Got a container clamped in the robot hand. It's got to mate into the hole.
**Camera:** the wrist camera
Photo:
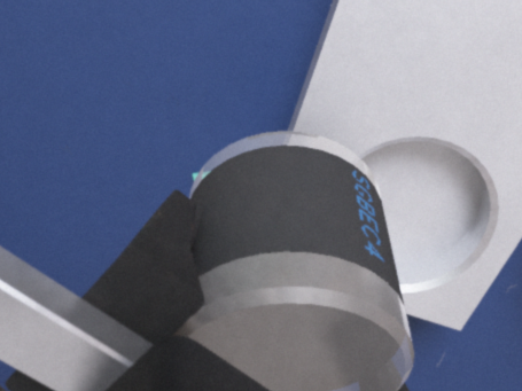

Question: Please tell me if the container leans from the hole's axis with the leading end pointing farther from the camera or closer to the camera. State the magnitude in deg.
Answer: closer, 15°

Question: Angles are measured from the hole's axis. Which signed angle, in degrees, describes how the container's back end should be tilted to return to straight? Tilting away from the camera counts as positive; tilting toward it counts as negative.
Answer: -15°

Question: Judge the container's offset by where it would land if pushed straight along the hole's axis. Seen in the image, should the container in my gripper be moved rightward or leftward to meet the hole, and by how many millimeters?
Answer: Rightward, 35 mm

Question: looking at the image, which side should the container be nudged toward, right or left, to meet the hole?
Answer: right

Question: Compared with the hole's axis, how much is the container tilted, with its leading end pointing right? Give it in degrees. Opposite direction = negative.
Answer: -2

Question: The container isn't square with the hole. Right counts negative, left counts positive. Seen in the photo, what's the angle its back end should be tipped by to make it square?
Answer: 2°

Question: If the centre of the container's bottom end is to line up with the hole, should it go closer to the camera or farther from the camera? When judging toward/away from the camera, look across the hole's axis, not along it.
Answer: farther

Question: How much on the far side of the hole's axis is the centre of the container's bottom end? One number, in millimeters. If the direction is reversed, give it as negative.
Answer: -22

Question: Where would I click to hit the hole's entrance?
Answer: [408, 221]

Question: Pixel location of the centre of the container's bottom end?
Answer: [284, 209]

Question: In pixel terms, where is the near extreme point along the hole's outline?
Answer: [404, 144]

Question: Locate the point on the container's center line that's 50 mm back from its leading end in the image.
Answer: [288, 370]

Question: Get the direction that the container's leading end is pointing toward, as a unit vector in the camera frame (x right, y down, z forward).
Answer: [-0.02, -0.72, 0.69]

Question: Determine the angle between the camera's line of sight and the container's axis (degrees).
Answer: 40°

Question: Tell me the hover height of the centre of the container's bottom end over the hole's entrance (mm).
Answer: 27 mm

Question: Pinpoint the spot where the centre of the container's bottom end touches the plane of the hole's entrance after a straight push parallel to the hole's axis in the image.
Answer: [289, 170]
